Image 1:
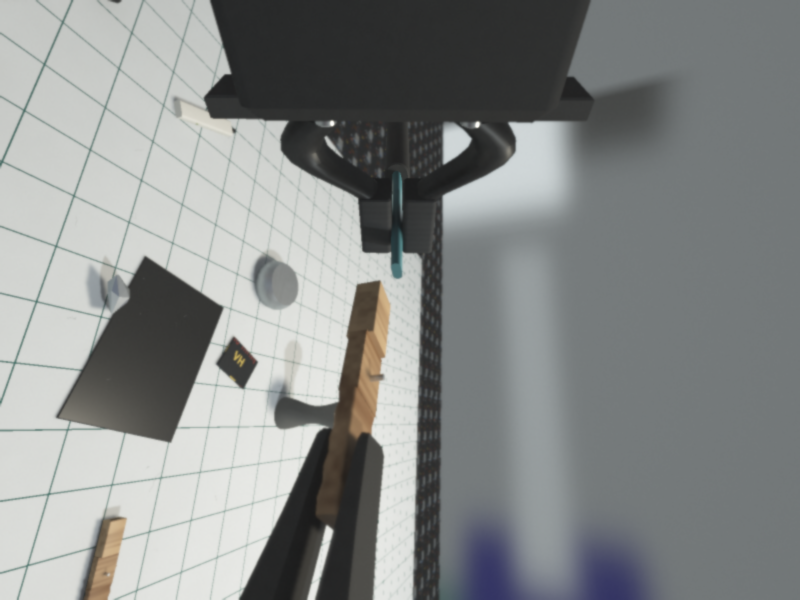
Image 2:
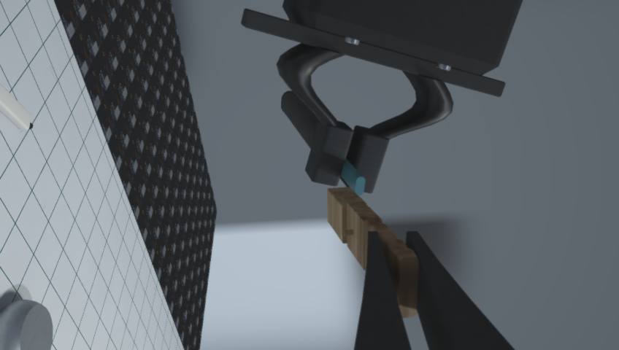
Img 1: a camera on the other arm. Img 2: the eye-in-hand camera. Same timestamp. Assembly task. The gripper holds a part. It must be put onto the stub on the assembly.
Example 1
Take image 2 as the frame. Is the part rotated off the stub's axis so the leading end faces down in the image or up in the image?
down
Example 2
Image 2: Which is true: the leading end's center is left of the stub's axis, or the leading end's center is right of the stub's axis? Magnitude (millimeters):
left, 9 mm
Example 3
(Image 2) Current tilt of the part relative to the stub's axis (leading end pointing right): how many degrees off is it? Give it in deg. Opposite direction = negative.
1
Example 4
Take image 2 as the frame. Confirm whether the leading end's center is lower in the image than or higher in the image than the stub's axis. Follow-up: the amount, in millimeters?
lower, 4 mm
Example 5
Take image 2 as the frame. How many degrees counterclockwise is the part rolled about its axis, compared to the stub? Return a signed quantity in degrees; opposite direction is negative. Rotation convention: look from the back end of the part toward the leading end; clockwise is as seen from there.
6
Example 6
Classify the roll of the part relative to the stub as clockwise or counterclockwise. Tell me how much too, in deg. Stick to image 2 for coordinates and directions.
counterclockwise, 6°
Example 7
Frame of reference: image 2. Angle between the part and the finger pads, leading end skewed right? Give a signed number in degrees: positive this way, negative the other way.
-10
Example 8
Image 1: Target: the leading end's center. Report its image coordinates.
(374, 295)
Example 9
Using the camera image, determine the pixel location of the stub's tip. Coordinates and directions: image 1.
(396, 271)
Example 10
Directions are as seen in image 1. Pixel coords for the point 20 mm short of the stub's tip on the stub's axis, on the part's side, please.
(396, 320)
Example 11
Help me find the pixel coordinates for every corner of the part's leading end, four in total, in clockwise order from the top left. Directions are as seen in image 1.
(356, 283), (380, 279), (391, 305), (367, 309)
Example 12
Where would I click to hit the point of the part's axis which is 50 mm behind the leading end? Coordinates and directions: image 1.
(351, 441)
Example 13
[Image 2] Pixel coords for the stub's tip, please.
(360, 186)
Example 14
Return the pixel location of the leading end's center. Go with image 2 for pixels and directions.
(338, 204)
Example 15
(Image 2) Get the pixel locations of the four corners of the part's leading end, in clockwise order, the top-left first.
(326, 188), (350, 186), (350, 220), (327, 221)
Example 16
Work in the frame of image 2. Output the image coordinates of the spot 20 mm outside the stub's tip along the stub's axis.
(378, 208)
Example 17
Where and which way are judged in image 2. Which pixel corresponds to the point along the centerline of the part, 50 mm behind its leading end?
(384, 258)
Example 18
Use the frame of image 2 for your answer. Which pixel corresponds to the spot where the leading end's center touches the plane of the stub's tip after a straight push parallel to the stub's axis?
(335, 199)
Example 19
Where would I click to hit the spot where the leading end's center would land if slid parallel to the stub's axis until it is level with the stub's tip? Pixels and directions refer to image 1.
(374, 284)
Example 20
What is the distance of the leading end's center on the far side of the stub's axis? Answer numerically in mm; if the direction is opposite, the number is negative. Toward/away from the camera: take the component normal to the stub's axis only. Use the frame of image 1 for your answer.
7
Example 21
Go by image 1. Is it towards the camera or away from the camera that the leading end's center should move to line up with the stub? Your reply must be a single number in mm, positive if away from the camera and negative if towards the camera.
-7
